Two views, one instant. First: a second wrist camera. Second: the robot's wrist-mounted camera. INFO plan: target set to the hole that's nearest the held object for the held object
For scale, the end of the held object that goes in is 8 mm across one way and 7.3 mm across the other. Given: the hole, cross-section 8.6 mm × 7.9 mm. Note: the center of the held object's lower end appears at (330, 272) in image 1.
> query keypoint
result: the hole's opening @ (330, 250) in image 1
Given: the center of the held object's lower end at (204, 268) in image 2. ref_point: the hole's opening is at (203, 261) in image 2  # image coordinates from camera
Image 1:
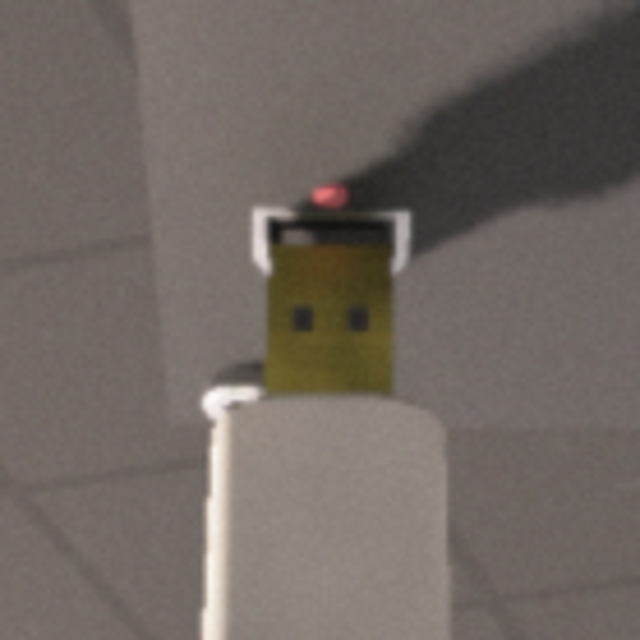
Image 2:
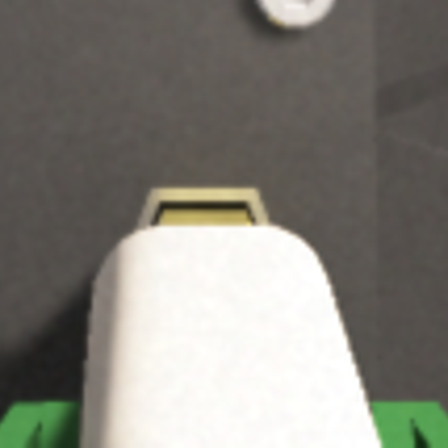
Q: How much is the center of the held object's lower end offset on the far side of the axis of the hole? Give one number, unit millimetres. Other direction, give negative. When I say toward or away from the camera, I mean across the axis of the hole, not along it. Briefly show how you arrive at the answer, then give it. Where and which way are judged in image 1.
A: Image 1: tip at (330, 272), hole at (330, 250)
Image 2: tip at (204, 268), hole at (203, 261)
Let g be the gap along the axis, d the offset away from image 1's camera, and s the offset to the right in image 1
s ≈ 0.0 mm
In image 1 it looks 1.4 mm out along the axis: 0.84 g + 0.54 d = 1.4
In image 2 it looks 0.4 mm out along the axis: 0.25 g - 0.96 d - 0.12 s = 0.4
Solving: g = 1.7 mm, d = 0.0 mm
=> 0.0
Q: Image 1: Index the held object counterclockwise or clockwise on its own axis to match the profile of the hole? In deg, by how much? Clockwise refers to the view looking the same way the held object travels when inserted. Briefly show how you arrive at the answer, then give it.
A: Across its tip, its midline runs from (269, 272) to (391, 272)
Matched to the hole, that would run from (269, 272) to (391, 272)
So it's rolled about 0°
=> 0°
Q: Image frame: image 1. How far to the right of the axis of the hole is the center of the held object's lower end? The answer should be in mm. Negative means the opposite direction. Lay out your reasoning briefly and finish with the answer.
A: Tip at (330, 272), hole at (330, 250)
Gap along the axis ≈ 1.7 mm
Pushed straight in, it lands at (331, 250)
Its miss has a component of 0.2 px right
Scale that way ≈ 15.13 px/mm
Offset = 0.2 / 15.13 = 0.0 mm
=> 0.0
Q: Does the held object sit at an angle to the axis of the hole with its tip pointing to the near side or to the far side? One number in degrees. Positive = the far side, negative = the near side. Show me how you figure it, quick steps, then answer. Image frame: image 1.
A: Tip at (330, 272)
20 mm back along its center line: (328, 554)
If it were straight, that would be at (327, 554)
The difference has a component of 0.0 px to the near side
At about 7.5 px/mm, that's 0.0 / 7.5 = 0.0 mm
Its tail end leans asin(0.0 / 20) = 0° that way
=> 0
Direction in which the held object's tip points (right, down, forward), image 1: [0.00, -0.76, 0.65]
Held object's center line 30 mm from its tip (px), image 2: (221, 422)
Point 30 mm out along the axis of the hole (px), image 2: (221, 411)
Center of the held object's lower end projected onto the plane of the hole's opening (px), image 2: (203, 261)
